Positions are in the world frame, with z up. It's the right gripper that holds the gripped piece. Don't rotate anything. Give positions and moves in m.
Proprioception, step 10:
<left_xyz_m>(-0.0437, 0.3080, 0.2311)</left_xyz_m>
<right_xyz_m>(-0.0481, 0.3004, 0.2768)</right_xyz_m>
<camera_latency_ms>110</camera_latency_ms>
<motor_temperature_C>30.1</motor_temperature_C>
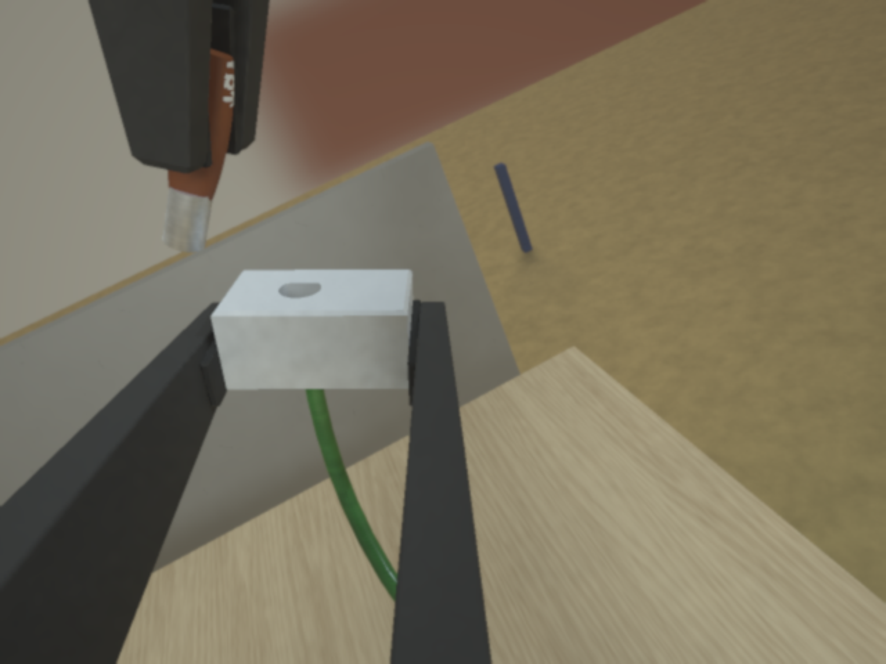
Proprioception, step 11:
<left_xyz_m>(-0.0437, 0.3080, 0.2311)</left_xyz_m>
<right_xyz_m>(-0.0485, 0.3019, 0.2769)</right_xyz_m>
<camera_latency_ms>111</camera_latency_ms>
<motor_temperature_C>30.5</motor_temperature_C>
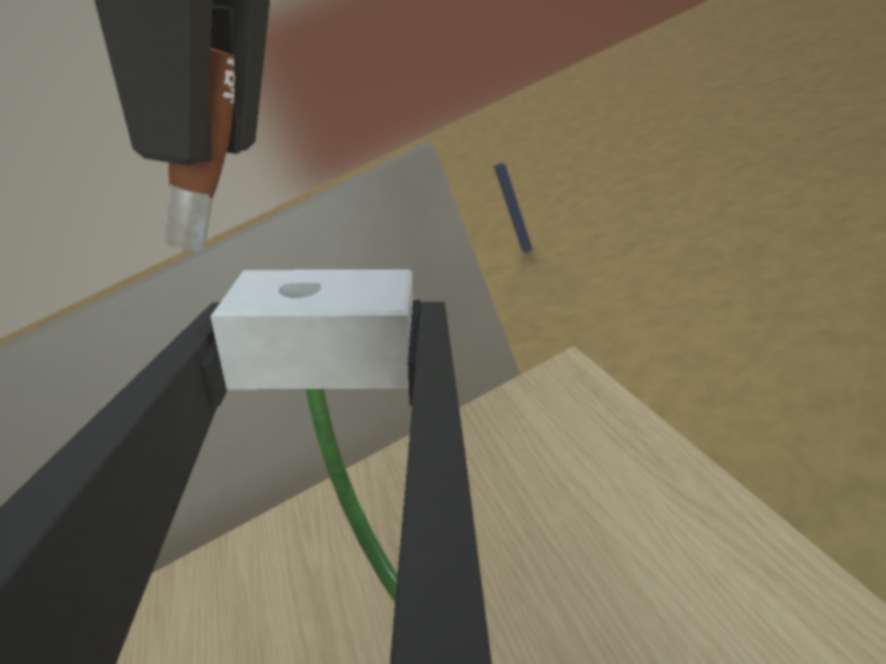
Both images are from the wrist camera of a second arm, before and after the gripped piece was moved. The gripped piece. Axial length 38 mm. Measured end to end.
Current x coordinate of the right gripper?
-0.0485 m
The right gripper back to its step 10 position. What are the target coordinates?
(-0.0481, 0.3004, 0.2768)
